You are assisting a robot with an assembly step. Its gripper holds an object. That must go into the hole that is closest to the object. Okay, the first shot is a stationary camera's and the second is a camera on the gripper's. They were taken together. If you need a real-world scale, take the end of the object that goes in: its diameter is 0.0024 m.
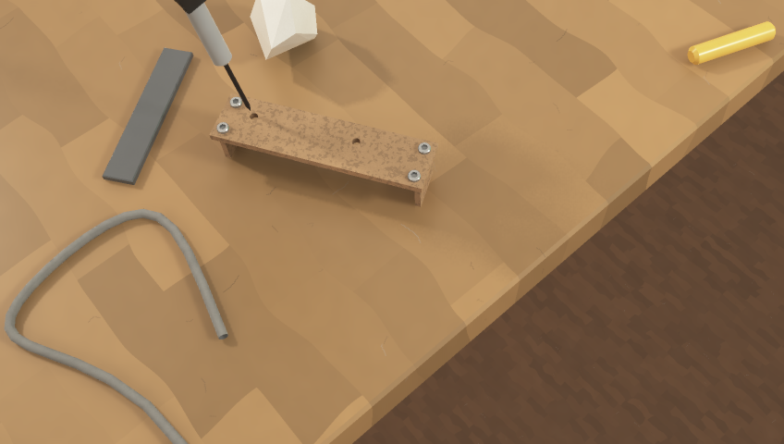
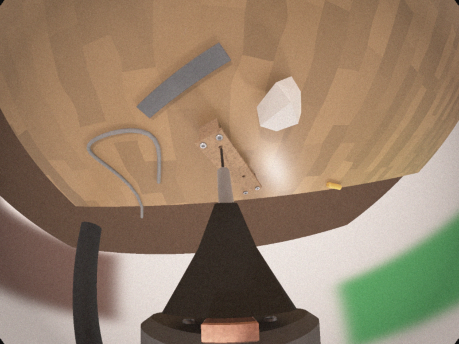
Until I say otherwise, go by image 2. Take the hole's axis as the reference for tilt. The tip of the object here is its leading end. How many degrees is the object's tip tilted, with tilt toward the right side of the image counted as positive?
2°

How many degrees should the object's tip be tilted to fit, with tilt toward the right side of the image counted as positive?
-2°

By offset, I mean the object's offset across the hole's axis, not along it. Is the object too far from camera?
No

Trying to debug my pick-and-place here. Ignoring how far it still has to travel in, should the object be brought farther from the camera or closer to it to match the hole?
Farther

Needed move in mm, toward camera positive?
-2.2 mm

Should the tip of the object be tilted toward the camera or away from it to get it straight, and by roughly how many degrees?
Toward the camera, 13°

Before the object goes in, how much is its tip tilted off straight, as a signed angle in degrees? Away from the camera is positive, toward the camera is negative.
+13°
